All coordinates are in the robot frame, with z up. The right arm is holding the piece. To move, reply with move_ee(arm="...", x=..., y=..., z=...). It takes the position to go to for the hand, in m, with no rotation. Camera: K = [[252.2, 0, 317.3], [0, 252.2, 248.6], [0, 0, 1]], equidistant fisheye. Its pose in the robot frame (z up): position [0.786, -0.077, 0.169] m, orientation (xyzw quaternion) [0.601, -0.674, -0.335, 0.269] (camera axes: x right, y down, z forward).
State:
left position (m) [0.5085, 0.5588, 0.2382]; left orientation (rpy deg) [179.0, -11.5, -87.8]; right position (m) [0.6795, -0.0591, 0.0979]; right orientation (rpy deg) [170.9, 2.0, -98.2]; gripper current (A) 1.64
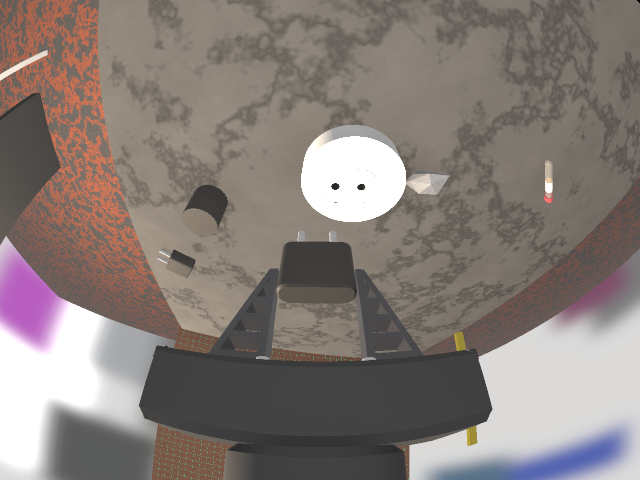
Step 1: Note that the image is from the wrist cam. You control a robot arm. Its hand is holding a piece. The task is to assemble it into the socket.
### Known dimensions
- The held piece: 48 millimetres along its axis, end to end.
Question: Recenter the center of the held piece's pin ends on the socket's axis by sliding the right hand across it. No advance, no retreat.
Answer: move_ee(arm="right", x=0.6805, y=-0.0803, z=0.0979)
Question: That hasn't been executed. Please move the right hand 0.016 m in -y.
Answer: move_ee(arm="right", x=0.6795, y=-0.0751, z=0.0979)
